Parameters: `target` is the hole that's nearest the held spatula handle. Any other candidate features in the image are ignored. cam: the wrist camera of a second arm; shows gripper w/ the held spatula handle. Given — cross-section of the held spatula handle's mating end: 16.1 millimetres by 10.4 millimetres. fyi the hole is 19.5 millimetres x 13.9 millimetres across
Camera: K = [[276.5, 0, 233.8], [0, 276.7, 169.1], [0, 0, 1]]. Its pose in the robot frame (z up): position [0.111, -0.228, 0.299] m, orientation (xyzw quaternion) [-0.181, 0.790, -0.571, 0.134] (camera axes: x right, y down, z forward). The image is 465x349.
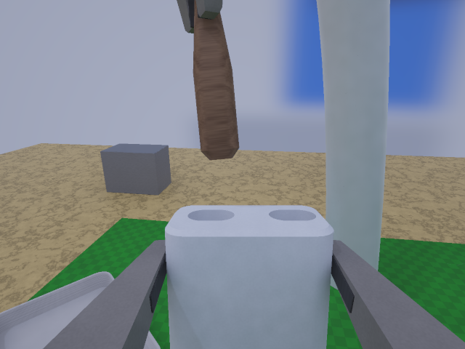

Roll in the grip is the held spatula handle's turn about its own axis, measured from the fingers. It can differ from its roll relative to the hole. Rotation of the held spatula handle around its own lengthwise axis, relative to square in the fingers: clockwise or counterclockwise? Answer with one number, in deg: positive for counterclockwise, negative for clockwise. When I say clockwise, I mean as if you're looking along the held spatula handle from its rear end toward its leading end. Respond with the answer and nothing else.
-29
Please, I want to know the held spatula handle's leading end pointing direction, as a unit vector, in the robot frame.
[-0.18, 0.17, -0.97]
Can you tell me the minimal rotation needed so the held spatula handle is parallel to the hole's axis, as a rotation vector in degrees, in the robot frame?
[-2, -7, -1]
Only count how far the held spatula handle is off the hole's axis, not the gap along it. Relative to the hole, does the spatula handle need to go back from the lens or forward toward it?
Forward toward the lens, 3 mm.
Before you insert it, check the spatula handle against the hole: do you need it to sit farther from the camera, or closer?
Closer
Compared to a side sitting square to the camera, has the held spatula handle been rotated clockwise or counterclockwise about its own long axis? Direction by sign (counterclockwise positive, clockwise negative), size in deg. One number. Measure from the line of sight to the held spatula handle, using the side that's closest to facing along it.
-4
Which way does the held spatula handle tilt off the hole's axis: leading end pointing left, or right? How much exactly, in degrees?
right, 5 degrees
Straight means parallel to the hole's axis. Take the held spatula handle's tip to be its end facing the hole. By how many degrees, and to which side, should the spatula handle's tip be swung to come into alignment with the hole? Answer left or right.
5 degrees, left
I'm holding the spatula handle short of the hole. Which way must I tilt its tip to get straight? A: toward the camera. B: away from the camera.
B
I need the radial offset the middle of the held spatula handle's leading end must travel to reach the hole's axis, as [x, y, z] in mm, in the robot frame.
[2.2, 4.9, 0.5]
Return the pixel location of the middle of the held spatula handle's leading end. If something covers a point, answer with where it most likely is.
[221, 159]
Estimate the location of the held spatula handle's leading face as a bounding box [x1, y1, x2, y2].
[209, 157, 232, 160]
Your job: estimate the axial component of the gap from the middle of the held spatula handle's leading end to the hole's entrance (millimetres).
23 mm
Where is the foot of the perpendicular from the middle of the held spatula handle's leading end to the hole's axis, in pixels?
[210, 160]
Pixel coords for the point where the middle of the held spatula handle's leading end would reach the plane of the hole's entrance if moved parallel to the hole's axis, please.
[221, 212]
